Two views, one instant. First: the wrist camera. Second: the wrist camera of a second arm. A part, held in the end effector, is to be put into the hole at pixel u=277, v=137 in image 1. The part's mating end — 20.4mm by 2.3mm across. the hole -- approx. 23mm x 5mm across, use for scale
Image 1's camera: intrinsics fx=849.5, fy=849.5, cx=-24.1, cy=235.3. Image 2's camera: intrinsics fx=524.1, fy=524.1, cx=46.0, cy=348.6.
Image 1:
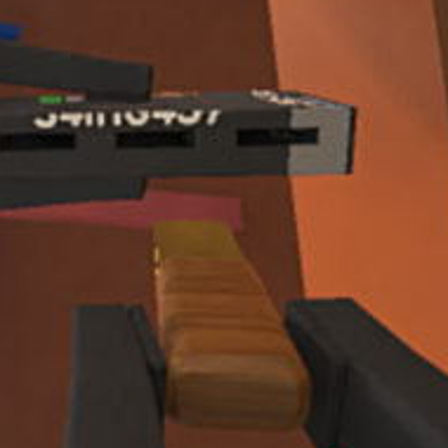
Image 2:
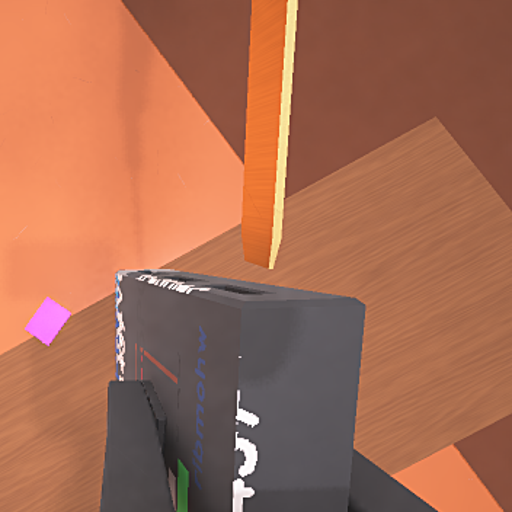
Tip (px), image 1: x=189, y=222
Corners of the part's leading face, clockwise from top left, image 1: x=162, y=219, x=216, y=220, x=216, y=224, x=162, y=223
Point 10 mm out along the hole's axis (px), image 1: x=286, y=141
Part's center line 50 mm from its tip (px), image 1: x=199, y=260
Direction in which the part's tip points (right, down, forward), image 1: [0.19, -0.20, 0.96]
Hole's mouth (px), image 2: x=151, y=272
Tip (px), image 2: x=258, y=264
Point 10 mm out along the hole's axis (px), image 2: x=151, y=241
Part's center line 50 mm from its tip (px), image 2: x=269, y=66
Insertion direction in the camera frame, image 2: [0.03, 0.98, 0.19]
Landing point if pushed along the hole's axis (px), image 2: x=257, y=273
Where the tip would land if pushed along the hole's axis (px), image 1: x=187, y=220

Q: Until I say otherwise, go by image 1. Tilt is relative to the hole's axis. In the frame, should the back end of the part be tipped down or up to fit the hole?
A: down

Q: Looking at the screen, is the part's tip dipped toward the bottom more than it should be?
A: Yes

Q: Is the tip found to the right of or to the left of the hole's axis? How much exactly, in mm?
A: Left, 24.1 mm

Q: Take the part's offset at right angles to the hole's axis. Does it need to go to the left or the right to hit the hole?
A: right

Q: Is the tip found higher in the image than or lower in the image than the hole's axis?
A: Lower

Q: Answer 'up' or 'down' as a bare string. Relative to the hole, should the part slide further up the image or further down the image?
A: up

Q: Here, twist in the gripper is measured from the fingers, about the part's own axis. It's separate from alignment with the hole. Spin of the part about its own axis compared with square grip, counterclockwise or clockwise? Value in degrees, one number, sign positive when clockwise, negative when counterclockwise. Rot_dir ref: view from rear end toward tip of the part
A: 0

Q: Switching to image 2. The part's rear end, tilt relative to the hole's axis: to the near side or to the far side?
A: Near side
